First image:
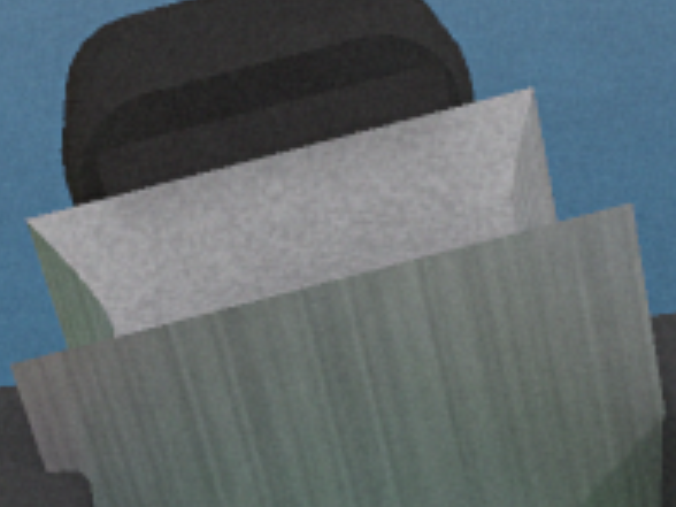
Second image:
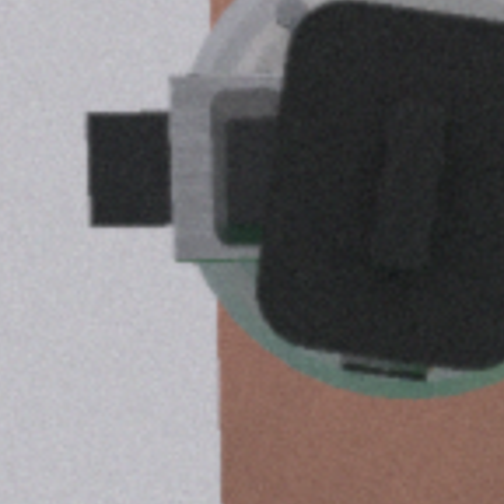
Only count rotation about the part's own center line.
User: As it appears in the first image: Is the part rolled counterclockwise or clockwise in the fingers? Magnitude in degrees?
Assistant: 9° counterclockwise
